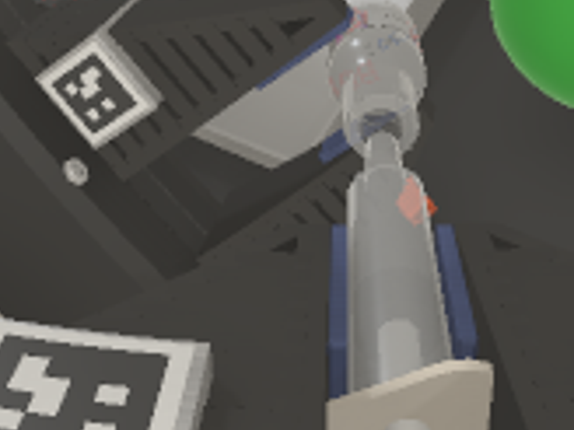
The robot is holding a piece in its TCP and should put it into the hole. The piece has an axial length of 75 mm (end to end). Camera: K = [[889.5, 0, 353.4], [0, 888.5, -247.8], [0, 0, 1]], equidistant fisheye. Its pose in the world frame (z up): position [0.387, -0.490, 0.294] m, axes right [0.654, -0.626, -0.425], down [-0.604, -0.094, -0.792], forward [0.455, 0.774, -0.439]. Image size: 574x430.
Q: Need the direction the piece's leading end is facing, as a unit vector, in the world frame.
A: [0.45, 0.78, -0.44]
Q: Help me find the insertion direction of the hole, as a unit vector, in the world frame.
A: [0.45, 0.78, -0.43]
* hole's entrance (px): [381, 128]
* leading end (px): [382, 145]
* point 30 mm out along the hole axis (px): [391, 230]
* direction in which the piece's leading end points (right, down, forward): [-0.01, 0.00, 1.00]
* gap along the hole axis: 5.4 mm
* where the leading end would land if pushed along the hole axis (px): [380, 130]
